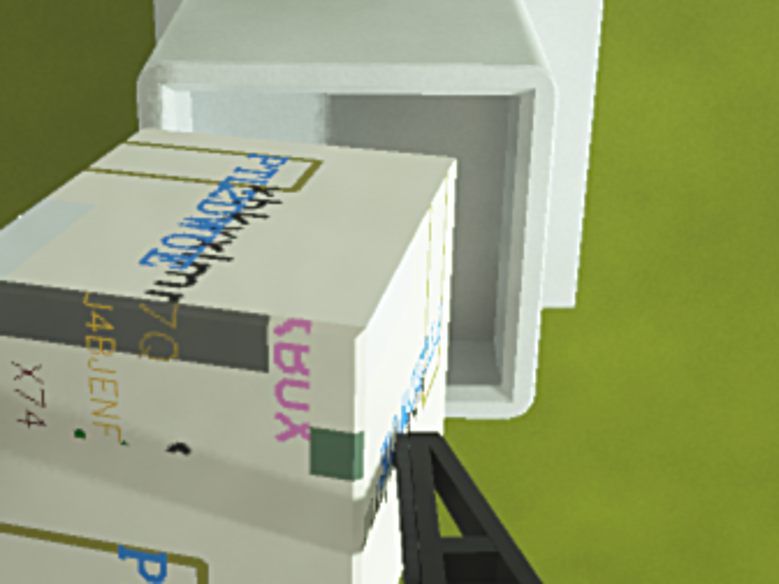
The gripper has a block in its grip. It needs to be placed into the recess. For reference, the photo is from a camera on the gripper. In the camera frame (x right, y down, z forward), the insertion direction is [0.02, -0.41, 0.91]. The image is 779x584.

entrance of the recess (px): (346, 252)
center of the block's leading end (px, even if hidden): (297, 287)
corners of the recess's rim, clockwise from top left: (172, 95), (521, 100), (502, 393), (191, 388)
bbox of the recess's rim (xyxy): [172, 95, 521, 393]
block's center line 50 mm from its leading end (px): (168, 472)
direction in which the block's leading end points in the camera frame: [0.24, -0.34, 0.91]
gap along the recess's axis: 15.9 mm
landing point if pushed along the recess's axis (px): (304, 238)
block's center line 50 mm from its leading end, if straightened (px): (266, 507)
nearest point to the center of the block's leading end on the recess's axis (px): (343, 301)
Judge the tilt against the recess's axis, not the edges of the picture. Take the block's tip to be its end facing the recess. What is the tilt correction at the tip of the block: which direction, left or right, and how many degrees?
Left, 13°
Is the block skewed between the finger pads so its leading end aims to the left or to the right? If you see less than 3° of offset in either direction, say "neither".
right
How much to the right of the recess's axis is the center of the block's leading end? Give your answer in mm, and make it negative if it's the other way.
-7.2
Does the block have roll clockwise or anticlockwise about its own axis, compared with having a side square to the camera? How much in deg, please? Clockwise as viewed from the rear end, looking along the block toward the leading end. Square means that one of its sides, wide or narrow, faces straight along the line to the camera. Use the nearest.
anticlockwise, 31°
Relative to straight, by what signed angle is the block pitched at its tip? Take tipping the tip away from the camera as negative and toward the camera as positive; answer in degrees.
-3°
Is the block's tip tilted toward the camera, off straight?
No.
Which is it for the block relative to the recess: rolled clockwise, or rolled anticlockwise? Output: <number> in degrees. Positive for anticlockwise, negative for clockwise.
0
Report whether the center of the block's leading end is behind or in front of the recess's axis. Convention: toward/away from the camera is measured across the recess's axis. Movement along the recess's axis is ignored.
in front
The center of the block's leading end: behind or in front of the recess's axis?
in front
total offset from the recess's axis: 7.4 mm
